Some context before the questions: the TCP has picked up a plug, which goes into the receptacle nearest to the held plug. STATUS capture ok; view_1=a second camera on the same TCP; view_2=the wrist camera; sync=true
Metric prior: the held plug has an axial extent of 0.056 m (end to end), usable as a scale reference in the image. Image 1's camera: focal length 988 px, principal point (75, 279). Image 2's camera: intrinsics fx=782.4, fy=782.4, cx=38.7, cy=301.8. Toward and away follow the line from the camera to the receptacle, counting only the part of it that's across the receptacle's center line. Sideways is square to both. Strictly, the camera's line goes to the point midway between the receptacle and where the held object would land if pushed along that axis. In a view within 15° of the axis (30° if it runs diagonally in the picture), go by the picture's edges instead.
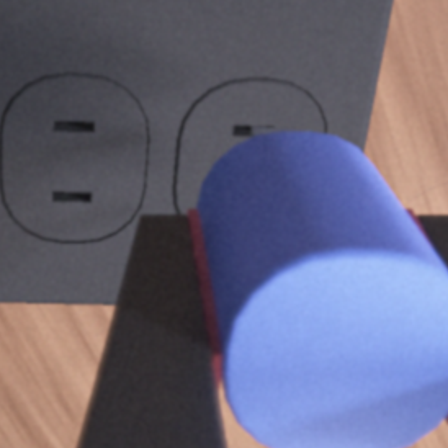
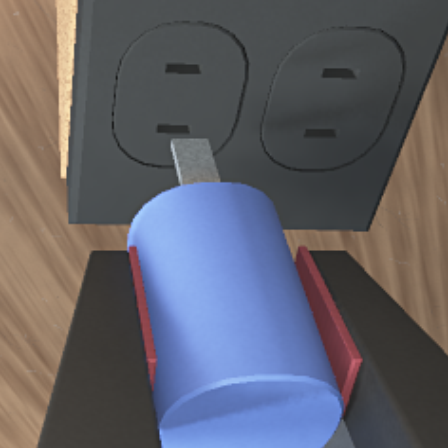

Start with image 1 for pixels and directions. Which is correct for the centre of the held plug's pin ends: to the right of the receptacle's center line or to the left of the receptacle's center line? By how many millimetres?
3 mm right
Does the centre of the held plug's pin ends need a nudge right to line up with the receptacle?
No
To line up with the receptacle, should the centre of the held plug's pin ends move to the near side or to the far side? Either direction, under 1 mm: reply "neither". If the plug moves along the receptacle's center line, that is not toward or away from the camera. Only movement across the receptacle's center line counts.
Far side
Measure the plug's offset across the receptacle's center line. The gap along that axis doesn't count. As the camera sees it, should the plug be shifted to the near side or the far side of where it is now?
the far side
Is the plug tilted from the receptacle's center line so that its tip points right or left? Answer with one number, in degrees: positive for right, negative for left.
0
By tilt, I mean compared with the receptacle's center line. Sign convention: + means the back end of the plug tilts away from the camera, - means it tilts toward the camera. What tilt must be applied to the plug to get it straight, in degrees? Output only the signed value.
+6
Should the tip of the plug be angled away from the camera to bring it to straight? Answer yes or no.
no
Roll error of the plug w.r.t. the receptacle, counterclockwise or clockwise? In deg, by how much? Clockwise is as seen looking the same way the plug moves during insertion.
2° counterclockwise
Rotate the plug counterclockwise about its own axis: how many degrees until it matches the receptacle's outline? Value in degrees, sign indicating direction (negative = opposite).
-2
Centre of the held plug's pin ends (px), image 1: (268, 172)
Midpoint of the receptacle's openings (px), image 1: (248, 166)
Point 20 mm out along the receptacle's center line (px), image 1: (269, 223)
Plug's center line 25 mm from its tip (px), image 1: (296, 239)
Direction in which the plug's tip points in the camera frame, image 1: [0.04, -0.44, 0.90]
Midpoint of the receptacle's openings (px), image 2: (178, 99)
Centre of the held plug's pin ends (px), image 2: (183, 169)
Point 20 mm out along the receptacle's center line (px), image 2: (193, 157)
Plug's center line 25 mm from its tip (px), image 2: (208, 267)
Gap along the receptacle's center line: 15 mm
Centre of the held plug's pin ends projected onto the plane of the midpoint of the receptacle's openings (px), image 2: (174, 127)
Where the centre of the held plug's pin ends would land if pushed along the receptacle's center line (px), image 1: (253, 133)
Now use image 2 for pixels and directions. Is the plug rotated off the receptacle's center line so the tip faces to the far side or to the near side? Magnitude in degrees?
6° to the near side
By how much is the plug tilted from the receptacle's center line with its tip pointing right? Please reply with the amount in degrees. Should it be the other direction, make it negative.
-1
